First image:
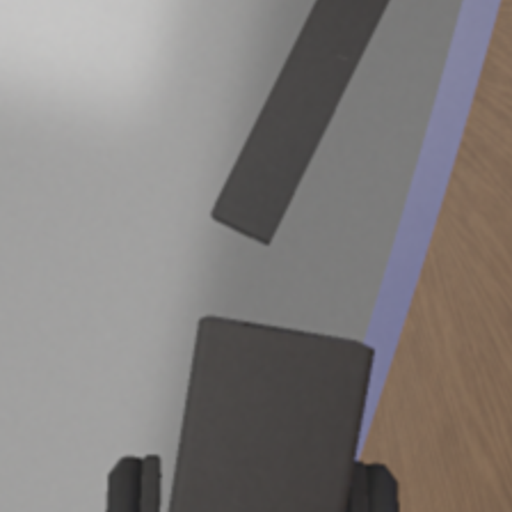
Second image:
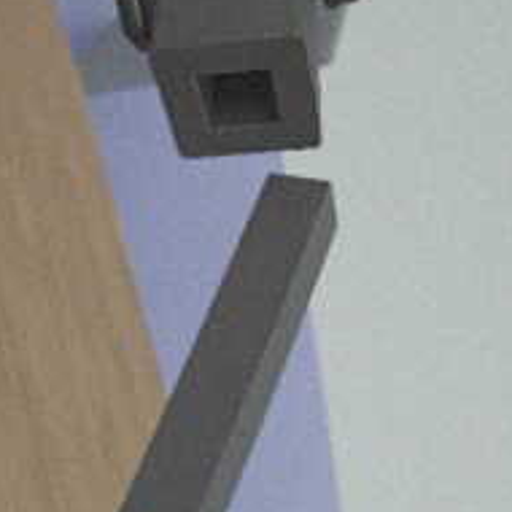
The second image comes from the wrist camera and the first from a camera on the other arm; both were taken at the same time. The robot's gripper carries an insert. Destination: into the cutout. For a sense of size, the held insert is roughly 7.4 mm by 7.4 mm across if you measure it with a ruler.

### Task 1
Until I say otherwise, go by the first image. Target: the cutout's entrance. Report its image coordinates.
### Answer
[285, 330]
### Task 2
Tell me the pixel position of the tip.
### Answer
[239, 232]
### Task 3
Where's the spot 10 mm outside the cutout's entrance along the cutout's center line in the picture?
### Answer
[301, 237]
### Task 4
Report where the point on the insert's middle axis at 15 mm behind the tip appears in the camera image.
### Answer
[297, 115]
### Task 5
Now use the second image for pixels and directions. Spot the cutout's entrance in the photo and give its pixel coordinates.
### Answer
[238, 100]
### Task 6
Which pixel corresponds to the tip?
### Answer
[304, 197]
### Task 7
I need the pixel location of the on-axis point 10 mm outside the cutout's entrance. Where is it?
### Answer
[236, 160]
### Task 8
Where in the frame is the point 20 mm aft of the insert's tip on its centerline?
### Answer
[250, 331]
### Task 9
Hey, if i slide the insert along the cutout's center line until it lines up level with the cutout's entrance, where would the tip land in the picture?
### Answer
[304, 137]
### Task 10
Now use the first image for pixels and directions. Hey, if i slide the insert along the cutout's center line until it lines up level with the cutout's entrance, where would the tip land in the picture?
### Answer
[225, 318]
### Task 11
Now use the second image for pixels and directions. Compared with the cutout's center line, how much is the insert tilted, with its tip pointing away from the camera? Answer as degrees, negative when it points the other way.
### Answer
-2
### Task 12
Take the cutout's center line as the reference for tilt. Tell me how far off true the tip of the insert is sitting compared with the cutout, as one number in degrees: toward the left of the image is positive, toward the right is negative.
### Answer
-17°
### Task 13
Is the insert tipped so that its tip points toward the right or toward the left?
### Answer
Its tip points toward the right.
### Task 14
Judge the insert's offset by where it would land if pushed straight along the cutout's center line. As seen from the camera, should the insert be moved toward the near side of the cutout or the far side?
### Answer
near
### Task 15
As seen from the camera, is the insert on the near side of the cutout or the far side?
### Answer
far
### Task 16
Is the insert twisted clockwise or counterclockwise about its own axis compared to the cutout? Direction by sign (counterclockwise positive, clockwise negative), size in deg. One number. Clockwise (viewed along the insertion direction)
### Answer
1
